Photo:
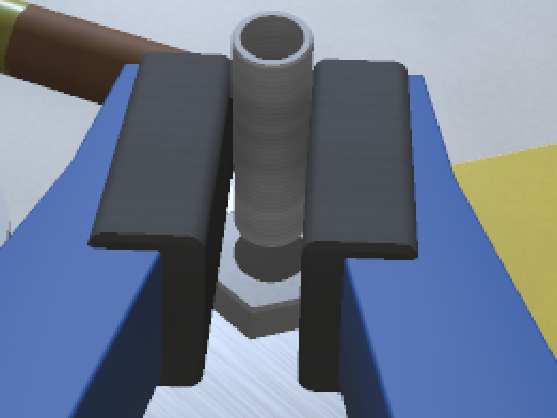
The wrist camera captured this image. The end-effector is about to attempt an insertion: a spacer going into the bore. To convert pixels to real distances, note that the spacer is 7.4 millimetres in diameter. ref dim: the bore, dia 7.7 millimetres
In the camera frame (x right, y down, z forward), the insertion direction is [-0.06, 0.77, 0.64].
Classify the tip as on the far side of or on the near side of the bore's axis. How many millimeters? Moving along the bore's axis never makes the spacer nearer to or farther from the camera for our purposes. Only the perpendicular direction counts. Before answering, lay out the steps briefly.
Tip at (271, 217), bore at (270, 252)
Gap along the axis ≈ 9.2 mm
Pushed straight in, it lands at (267, 276)
Its miss has a component of 23.6 px to the near side
Scale that way ≈ 7.67 px/mm
Offset = 23.6 / 7.67 = 3.1 mm
Answer: 3.1 mm to the near side
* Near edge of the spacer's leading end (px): (269, 247)
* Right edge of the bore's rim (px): (307, 254)
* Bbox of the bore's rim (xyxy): [233, 224, 307, 281]
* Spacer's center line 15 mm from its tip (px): (271, 113)
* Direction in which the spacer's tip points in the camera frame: [-0.03, 0.76, 0.65]
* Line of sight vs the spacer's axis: 40°
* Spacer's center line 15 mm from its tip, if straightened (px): (277, 112)
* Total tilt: 2°
